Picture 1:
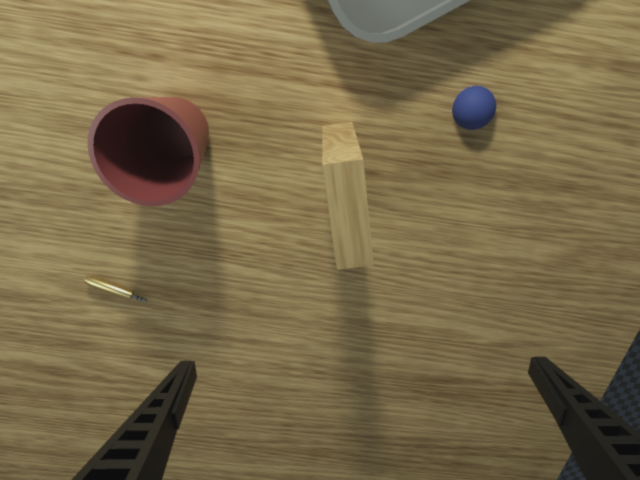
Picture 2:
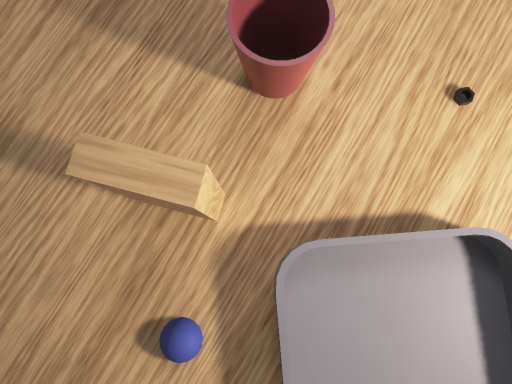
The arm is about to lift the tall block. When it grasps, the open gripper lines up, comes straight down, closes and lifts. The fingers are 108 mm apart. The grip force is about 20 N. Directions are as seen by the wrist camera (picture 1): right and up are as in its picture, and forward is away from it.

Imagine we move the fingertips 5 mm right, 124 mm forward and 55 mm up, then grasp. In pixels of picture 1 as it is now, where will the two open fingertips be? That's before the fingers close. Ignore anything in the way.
[260, 218] and [441, 215]

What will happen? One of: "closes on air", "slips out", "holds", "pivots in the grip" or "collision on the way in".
holds

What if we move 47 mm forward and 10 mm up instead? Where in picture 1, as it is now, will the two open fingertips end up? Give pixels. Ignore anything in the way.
[225, 315] and [478, 311]

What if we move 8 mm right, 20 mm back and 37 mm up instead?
[205, 255] and [591, 250]
